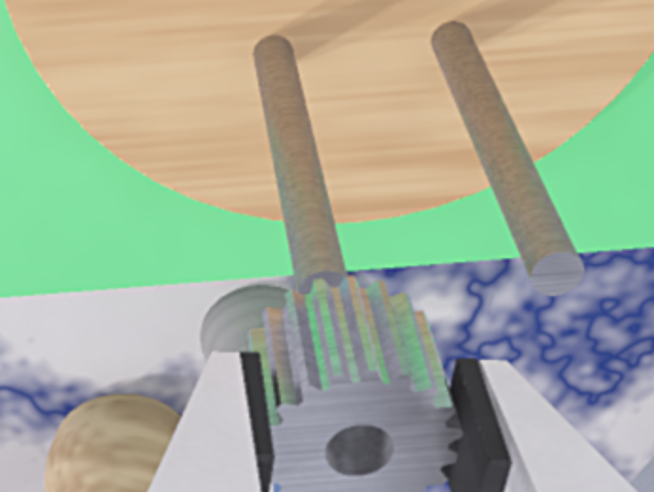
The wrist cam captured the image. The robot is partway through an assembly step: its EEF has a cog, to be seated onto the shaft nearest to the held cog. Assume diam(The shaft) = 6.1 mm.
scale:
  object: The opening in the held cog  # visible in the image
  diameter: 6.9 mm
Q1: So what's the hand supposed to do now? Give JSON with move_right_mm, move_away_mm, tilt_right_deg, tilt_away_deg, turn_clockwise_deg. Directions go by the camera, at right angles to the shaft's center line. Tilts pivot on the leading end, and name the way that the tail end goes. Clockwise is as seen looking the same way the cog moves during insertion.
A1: {"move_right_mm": -0.2, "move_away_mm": -0.3, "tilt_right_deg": 0, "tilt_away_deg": 0, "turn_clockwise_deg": 0}

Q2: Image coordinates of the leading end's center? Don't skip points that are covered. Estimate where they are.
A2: [338, 352]

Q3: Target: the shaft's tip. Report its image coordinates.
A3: [324, 292]

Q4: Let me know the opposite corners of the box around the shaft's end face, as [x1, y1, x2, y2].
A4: [297, 270, 350, 313]

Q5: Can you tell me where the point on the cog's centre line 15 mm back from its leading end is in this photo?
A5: [358, 448]

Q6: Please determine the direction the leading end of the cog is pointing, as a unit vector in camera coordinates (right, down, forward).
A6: [-0.05, -0.57, 0.82]

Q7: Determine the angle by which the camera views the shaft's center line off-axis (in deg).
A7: 37 degrees

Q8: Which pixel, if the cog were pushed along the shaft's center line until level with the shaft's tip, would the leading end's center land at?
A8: [325, 294]

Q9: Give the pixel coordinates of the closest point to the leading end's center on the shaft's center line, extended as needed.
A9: [336, 350]

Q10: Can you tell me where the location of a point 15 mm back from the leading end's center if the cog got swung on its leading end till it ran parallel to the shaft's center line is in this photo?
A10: [358, 447]
